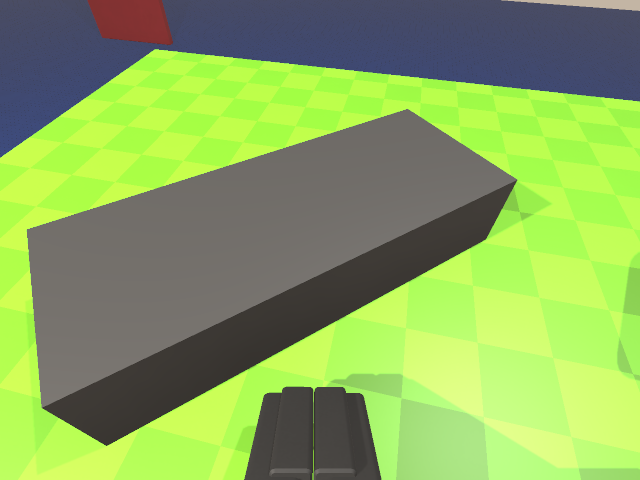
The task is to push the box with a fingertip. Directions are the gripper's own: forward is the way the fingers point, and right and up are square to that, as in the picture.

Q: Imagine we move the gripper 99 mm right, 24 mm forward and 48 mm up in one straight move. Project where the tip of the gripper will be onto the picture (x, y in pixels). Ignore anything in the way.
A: [620, 234]

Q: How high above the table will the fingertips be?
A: 36 mm

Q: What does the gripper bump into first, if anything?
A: Nothing
